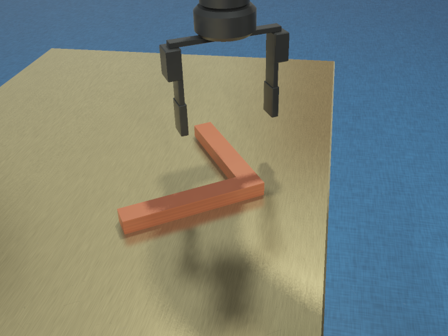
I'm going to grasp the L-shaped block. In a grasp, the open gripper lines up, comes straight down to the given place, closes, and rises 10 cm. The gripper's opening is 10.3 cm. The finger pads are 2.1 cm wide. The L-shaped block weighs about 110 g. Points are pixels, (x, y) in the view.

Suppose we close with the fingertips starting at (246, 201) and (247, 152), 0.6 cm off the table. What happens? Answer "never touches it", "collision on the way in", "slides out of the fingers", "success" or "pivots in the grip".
slides out of the fingers
